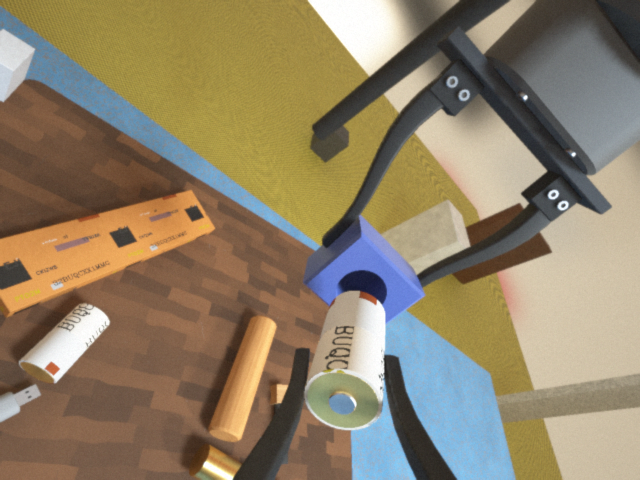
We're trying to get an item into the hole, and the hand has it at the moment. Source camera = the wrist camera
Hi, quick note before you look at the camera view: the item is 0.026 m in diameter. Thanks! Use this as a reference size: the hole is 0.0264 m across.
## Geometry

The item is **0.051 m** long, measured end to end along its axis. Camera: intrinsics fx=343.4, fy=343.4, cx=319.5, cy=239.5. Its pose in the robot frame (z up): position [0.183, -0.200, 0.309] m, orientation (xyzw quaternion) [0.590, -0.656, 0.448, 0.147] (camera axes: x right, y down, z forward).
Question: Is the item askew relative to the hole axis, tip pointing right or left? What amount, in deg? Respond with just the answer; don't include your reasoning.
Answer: 8 degrees right
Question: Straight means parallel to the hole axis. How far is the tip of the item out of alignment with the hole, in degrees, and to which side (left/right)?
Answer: 8 degrees, right
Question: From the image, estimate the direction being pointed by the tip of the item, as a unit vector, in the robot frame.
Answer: [0.58, -0.78, -0.22]
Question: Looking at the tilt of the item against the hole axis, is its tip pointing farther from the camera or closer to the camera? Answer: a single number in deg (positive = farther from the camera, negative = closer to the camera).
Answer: 1
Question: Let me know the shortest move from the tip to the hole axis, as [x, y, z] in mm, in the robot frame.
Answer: [-1.7, -2.5, 2.1]
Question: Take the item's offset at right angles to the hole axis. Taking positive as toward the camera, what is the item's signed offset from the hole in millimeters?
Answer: +1.3 mm
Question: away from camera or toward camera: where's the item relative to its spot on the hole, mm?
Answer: toward camera, 1.3 mm
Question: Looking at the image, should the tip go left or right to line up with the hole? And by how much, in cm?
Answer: 0.34 cm right
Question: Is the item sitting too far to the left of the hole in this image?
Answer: Yes
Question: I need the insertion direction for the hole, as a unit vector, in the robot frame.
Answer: [0.63, -0.70, -0.32]
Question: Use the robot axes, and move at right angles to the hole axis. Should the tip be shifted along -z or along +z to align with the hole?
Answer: +z
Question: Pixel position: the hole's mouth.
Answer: x=361, y=292
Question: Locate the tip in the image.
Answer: x=356, y=315
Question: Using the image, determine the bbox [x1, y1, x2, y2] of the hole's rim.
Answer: [336, 270, 386, 314]
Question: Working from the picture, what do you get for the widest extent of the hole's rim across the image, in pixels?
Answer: 51
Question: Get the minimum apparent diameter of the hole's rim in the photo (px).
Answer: 44
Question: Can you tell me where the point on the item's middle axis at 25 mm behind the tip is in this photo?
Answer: x=350, y=351
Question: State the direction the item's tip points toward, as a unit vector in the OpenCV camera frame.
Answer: [0.19, -0.36, 0.91]
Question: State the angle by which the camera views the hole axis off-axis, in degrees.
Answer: 31
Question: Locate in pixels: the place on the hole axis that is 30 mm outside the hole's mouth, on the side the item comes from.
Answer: x=365, y=328
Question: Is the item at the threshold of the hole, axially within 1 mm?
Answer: no
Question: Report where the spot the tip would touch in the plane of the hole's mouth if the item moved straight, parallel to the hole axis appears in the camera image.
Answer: x=354, y=291
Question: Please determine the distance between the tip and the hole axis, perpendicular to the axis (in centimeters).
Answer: 0.36
